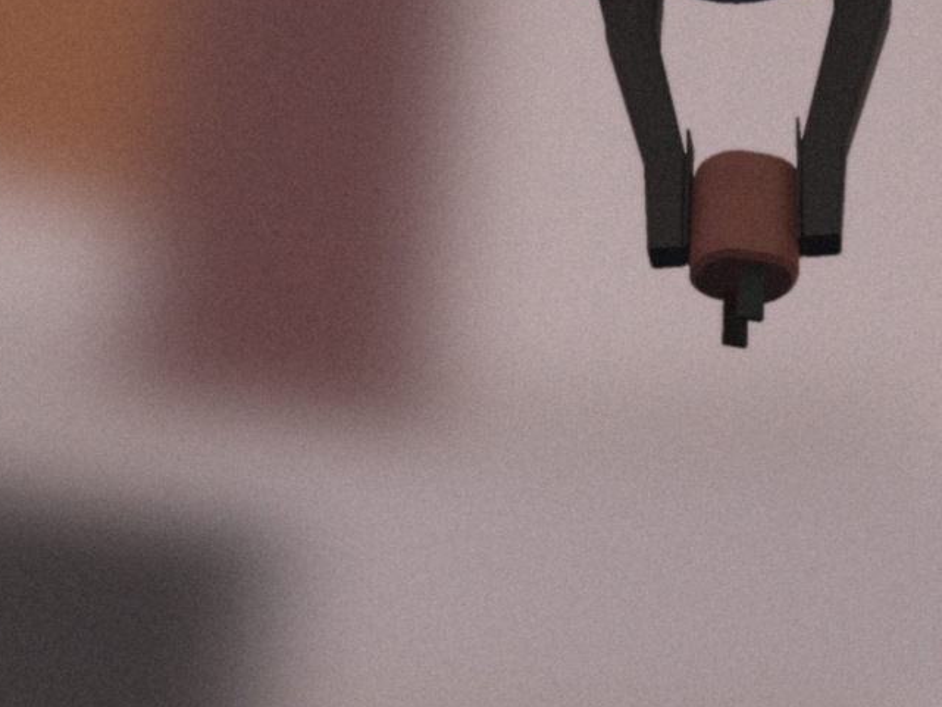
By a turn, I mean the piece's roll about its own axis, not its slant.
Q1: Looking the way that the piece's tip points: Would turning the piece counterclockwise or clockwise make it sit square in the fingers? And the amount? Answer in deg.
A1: 23° clockwise

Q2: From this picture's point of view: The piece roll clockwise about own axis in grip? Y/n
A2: Yes

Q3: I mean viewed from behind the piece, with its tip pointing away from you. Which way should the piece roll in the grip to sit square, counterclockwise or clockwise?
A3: Clockwise
